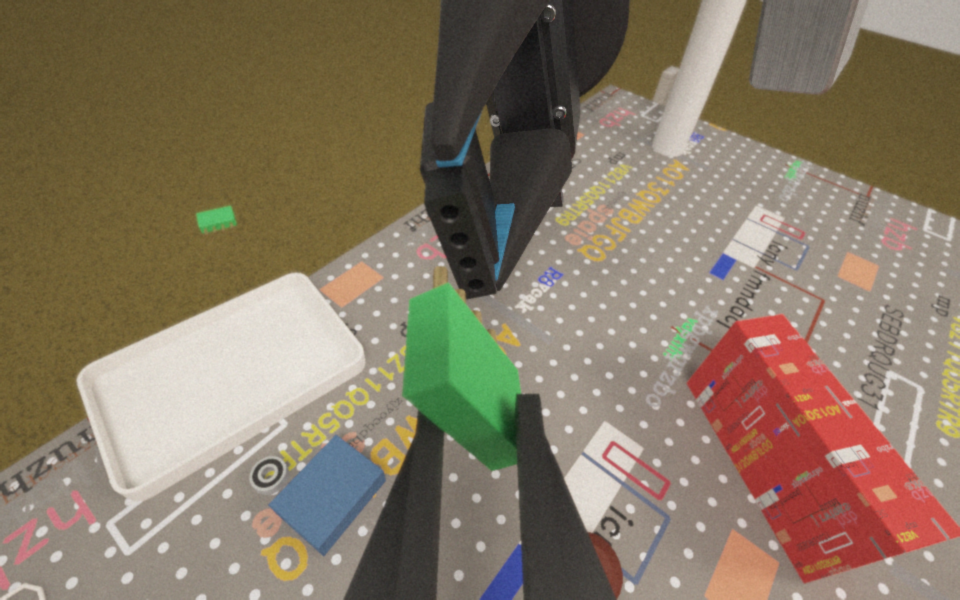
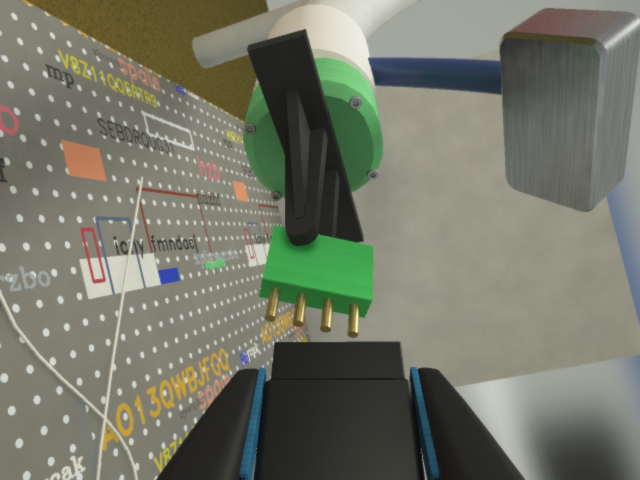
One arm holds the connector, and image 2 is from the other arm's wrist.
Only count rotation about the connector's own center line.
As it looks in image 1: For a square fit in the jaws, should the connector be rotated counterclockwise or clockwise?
Clockwise

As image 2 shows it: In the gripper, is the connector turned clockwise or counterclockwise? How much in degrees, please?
Clockwise, 28°

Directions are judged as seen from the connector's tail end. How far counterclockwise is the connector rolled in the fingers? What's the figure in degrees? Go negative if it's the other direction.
28
